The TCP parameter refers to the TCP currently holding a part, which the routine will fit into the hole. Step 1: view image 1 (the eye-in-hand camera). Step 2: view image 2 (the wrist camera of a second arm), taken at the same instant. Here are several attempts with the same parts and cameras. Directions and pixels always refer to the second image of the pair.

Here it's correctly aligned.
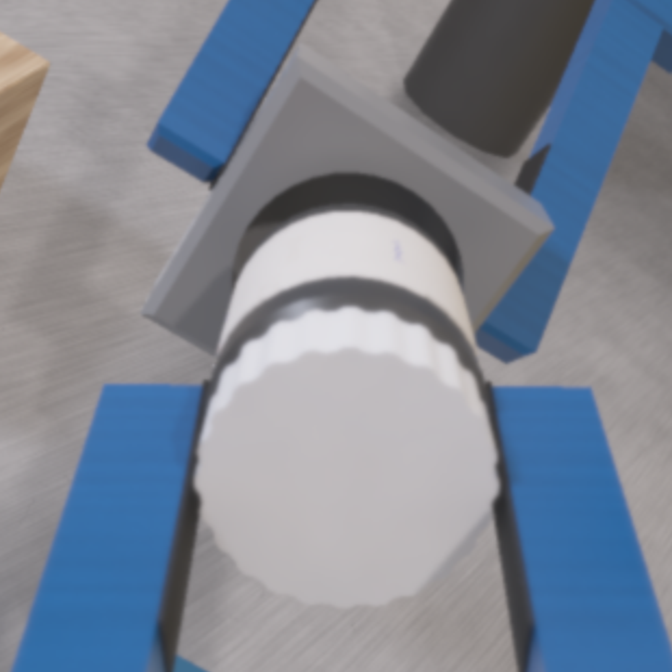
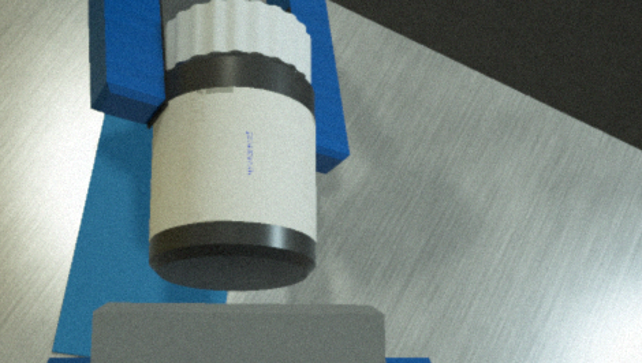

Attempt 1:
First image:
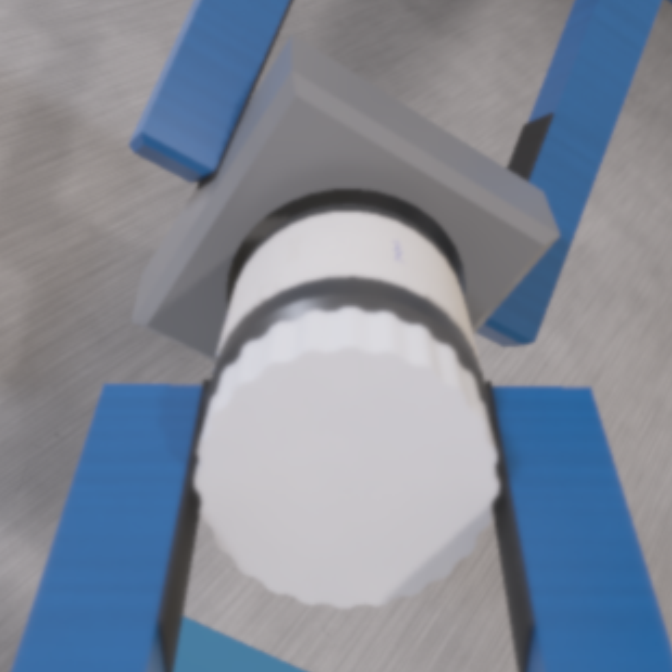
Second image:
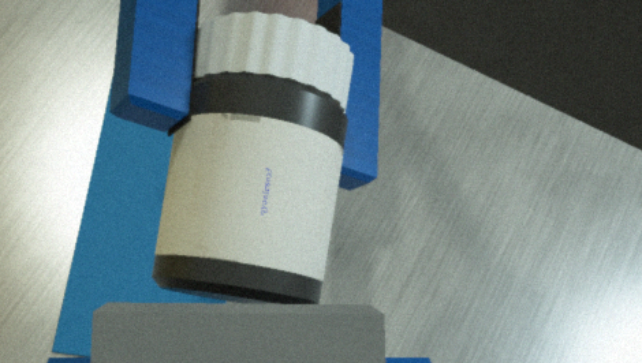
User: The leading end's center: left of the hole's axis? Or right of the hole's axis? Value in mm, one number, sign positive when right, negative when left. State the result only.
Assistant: 0
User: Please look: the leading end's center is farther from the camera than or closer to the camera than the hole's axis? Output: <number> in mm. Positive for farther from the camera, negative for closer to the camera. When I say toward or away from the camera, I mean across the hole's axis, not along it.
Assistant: -1
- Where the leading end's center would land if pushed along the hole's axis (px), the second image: [233, 325]

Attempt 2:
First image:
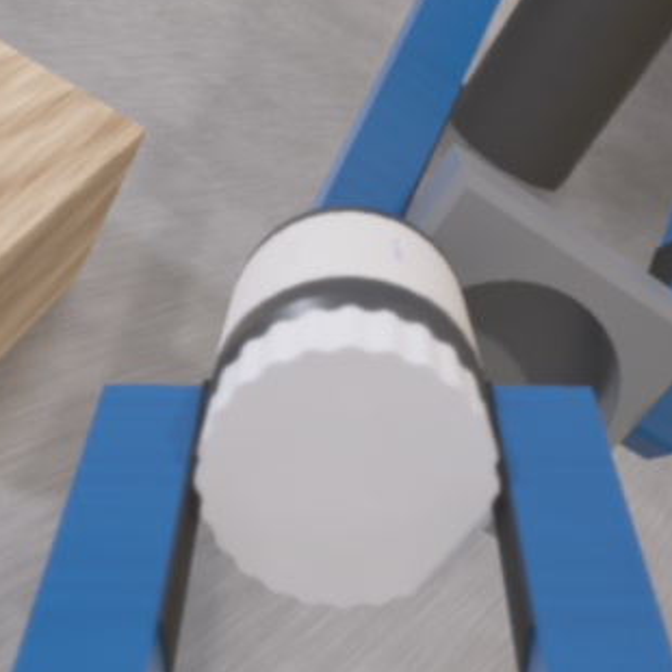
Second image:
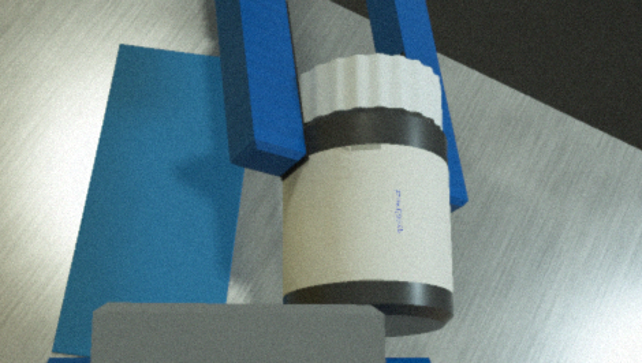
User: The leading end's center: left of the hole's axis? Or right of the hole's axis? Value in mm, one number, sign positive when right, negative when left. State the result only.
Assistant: 30
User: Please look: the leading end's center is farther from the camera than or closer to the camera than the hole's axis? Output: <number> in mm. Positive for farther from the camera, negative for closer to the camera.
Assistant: 4
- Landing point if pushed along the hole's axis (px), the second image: [366, 328]
